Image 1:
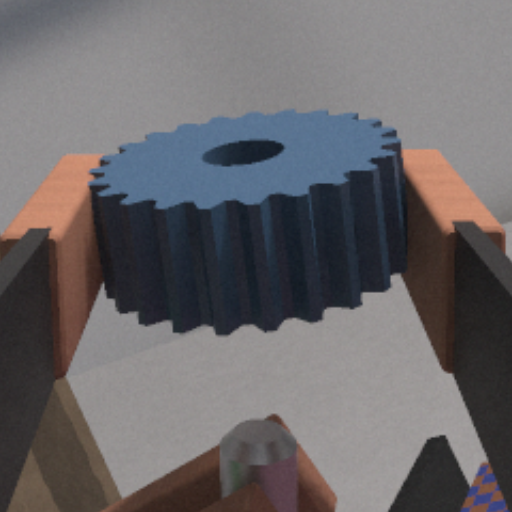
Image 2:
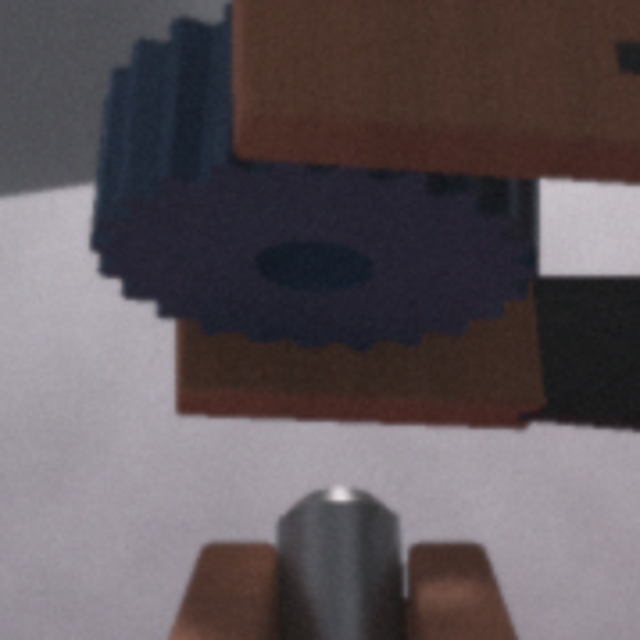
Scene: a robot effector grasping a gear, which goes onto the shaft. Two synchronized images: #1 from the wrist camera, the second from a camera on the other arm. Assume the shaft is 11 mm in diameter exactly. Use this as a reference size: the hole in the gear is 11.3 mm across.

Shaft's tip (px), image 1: (258, 431)
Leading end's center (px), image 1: (257, 262)
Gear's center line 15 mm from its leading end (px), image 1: (244, 159)
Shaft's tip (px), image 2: (337, 503)
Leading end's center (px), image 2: (314, 267)
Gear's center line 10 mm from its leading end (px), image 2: (319, 173)
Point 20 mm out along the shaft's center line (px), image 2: (330, 306)
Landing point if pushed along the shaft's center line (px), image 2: (321, 503)
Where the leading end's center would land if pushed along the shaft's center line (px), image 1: (260, 426)
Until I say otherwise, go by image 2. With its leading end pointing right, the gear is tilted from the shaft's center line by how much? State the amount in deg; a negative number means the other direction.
-4
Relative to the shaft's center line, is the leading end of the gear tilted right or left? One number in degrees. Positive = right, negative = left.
-4
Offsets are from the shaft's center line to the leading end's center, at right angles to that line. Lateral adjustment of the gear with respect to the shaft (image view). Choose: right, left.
Right
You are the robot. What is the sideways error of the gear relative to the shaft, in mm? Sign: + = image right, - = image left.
-1 mm
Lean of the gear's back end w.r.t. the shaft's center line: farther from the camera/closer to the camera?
Closer
